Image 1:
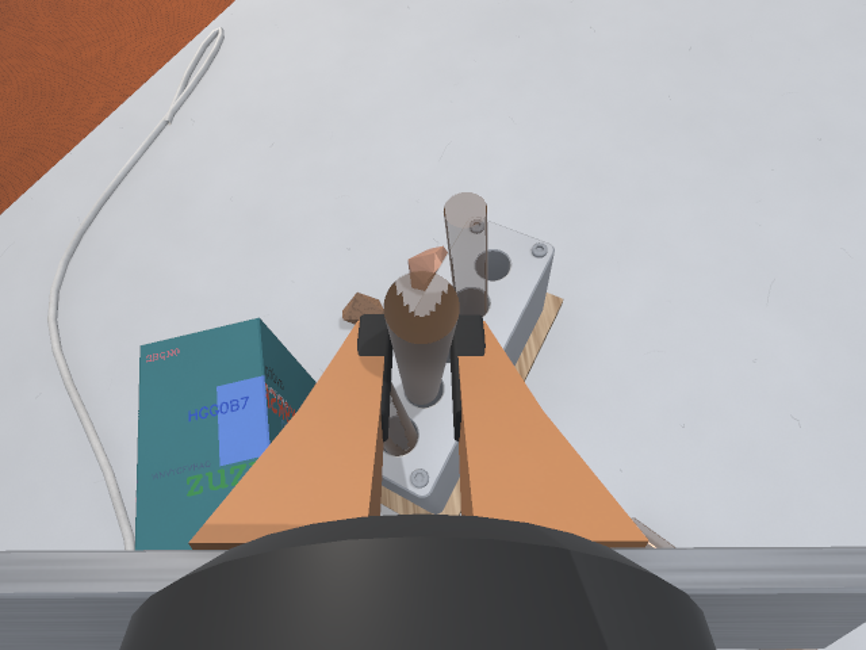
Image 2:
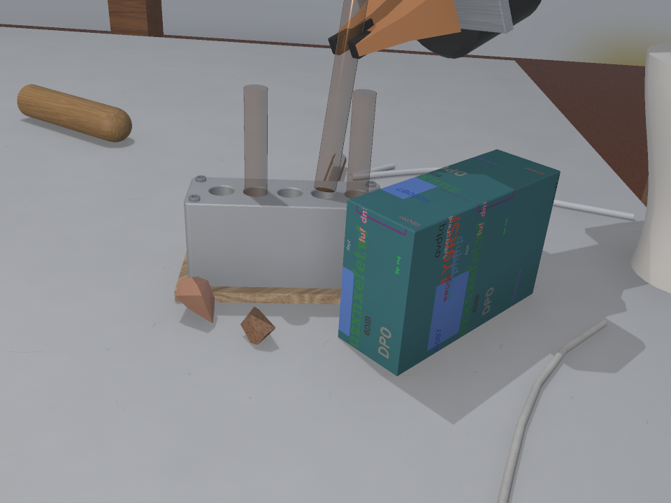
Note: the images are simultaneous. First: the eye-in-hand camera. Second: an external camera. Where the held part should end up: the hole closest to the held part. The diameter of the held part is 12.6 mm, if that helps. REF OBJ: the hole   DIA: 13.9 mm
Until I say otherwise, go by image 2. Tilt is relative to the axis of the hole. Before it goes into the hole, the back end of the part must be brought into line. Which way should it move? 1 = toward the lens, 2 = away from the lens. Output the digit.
1
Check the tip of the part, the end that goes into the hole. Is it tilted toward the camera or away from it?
Toward the camera
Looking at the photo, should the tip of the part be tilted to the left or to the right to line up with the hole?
To the right.
